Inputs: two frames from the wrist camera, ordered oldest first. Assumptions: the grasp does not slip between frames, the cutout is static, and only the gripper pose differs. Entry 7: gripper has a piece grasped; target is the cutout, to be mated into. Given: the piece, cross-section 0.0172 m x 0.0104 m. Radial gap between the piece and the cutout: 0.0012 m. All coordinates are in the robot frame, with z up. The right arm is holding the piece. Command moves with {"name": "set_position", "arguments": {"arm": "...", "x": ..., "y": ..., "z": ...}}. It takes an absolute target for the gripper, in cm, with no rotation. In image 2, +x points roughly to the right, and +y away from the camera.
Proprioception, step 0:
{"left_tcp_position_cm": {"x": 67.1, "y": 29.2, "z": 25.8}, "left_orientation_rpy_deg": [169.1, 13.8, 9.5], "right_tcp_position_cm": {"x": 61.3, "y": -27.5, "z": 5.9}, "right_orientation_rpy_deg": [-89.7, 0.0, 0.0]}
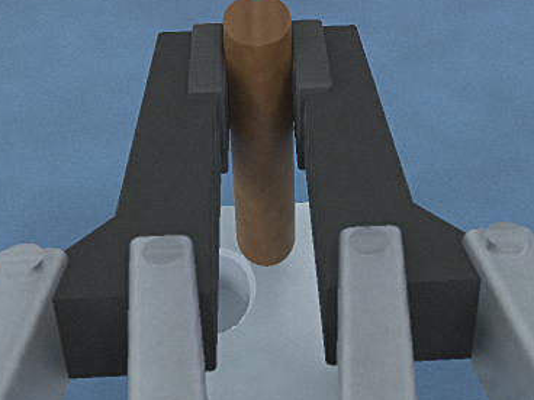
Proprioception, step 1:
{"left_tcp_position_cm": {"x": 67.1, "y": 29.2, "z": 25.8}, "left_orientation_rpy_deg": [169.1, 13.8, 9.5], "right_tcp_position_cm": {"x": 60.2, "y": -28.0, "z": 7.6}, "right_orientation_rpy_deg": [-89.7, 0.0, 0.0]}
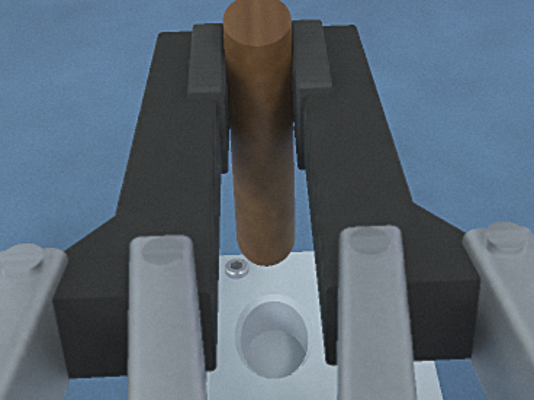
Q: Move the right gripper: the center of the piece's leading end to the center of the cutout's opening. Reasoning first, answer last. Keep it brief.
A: Now at {"x": 60.2, "y": -28.0, "z": 7.6}
Move by {"x": 0.1, "y": -0.1, "z": -2.4}
x: 60.2 + 0.1 = 60.3
y: -28.0 - 0.1 = -28.1
z: 7.6 - 2.4 = 5.2
So: {"name": "set_position", "arguments": {"arm": "right", "x": 60.3, "y": -28.1, "z": 5.2}}

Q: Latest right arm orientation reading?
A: [-89.7, 0.0, 0.0]

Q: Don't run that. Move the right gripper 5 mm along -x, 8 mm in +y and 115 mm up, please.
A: {"name": "set_position", "arguments": {"arm": "right", "x": 59.7, "y": -27.2, "z": 19.1}}
